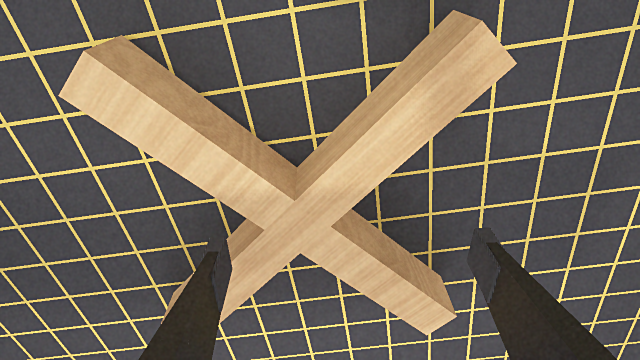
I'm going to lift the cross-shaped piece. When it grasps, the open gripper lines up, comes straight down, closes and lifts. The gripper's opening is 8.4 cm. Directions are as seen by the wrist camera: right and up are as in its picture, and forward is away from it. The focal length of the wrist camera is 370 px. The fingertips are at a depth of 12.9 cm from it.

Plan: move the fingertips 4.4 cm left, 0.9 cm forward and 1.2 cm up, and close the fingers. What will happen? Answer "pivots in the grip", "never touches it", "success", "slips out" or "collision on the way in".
collision on the way in

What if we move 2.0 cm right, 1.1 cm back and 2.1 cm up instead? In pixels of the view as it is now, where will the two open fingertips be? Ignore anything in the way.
(285, 195) and (547, 186)

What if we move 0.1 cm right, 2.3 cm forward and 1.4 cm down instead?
(246, 275) and (449, 269)

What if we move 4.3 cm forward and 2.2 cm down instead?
(252, 281) and (432, 275)
